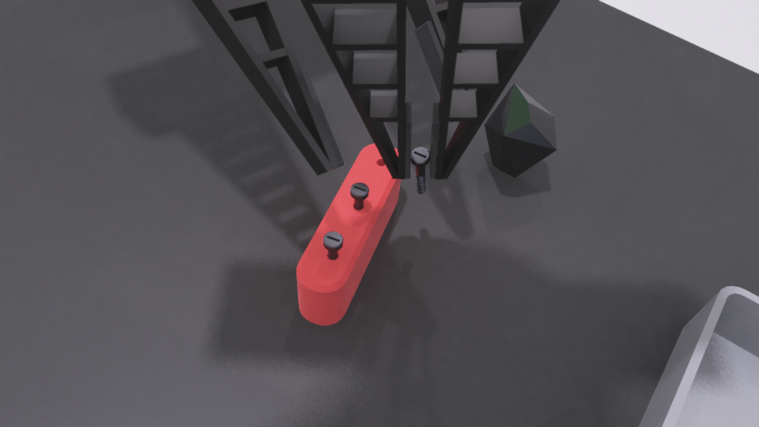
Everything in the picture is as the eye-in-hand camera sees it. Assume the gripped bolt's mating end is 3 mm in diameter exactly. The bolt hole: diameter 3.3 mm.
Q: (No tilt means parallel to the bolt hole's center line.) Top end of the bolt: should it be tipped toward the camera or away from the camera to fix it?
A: away
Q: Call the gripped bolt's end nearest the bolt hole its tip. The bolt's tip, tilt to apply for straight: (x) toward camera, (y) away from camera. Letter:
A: x
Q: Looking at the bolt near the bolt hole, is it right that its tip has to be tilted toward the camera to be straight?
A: Yes
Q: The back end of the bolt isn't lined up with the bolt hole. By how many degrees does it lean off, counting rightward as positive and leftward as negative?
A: -6.4°
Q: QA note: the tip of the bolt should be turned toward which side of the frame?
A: Left
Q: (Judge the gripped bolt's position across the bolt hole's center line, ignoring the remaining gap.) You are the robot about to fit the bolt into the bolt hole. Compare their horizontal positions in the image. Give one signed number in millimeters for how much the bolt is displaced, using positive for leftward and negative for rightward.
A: -14 mm
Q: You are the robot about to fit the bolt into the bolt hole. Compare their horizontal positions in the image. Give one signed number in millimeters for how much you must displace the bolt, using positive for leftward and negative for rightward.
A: +14 mm
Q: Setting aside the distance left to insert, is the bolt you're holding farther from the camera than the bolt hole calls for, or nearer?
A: Nearer
